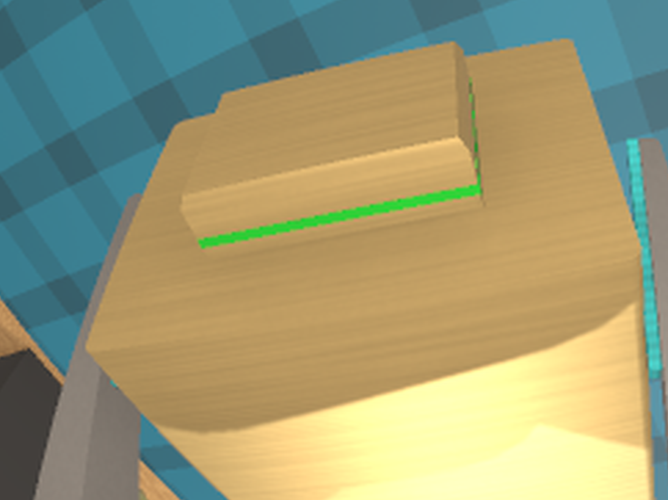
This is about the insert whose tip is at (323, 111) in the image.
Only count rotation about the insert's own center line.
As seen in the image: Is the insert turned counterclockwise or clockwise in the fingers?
counterclockwise
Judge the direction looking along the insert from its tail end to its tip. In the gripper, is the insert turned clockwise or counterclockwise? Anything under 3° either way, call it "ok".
clockwise
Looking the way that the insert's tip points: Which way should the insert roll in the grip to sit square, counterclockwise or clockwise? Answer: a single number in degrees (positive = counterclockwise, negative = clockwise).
8.3
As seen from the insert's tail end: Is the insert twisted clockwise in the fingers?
yes
